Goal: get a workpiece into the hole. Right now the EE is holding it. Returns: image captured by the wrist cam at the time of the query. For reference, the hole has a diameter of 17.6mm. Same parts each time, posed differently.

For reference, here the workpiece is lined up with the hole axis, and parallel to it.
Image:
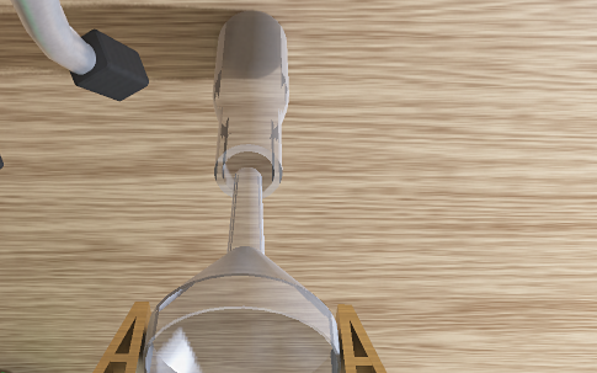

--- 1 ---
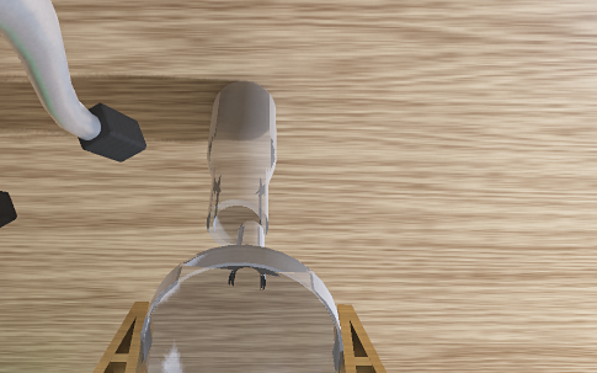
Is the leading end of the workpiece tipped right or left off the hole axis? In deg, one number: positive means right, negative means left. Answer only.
1

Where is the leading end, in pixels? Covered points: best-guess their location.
(251, 232)

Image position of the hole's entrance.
(237, 225)

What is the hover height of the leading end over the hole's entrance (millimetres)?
8.3 mm

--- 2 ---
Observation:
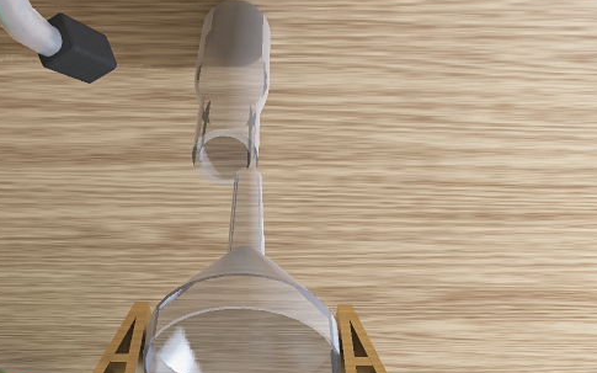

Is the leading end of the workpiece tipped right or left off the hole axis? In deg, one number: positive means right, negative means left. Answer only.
-1

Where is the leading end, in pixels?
(248, 178)

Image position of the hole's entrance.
(225, 158)

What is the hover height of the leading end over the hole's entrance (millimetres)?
11.0 mm
